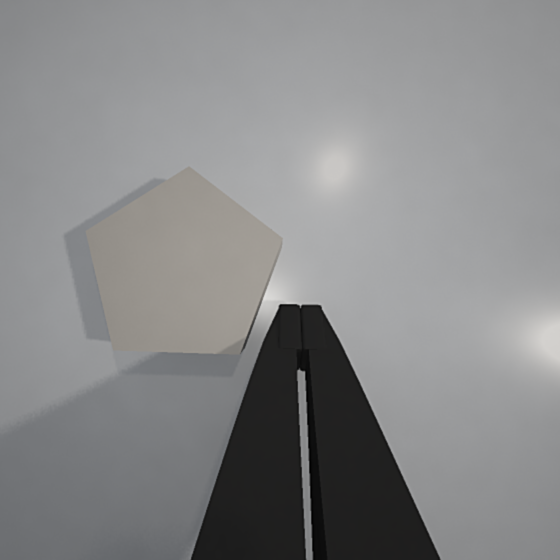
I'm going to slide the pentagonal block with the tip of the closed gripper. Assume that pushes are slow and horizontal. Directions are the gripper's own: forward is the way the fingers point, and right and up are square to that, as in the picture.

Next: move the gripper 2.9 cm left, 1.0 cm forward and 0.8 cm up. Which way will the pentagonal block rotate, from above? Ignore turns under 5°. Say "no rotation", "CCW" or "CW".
no rotation
